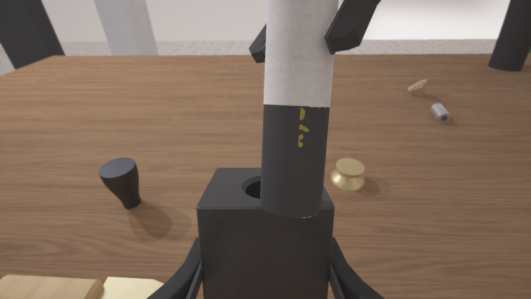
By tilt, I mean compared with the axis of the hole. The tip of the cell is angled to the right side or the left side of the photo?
It is angled to the left side.
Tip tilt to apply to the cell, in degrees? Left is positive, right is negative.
-2°
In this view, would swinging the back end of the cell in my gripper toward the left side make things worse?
No
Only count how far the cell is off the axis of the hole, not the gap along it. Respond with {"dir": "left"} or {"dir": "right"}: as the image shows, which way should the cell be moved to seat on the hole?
{"dir": "left"}
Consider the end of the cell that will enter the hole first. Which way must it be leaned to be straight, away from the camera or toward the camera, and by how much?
Away from the camera, 5°
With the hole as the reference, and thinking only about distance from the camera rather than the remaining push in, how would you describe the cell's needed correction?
Further from the camera
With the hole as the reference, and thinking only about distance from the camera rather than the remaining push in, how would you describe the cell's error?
Closer to the camera than the target
